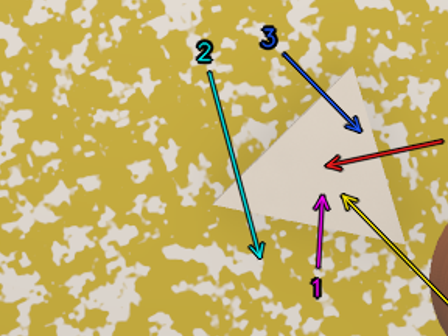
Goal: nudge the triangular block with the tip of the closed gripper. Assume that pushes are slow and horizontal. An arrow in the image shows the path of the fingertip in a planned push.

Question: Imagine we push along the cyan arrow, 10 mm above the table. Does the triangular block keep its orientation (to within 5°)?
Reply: No
